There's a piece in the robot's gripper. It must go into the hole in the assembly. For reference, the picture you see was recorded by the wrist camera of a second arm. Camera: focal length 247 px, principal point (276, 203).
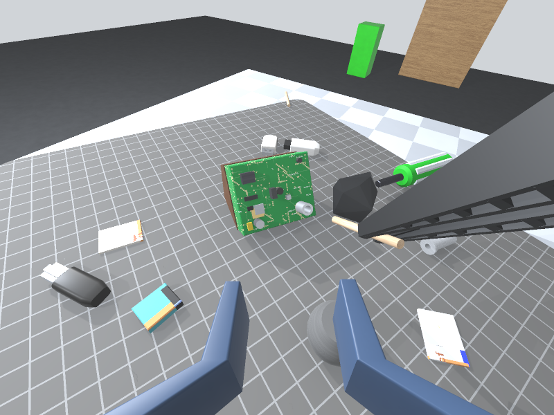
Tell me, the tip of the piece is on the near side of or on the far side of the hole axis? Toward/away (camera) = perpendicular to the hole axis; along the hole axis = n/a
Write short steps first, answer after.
Tip at (334, 219), hole at (307, 209)
Gap along the axis ≈ 35.1 mm
Pushed straight in, it lands at (310, 210)
Its miss has a component of 2.8 px to the far side
Scale that way ≈ 1.07 px/mm
Offset = 2.8 / 1.07 = 2.6 mm
Answer: far side
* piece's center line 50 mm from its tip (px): (391, 241)
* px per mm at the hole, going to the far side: 1.1
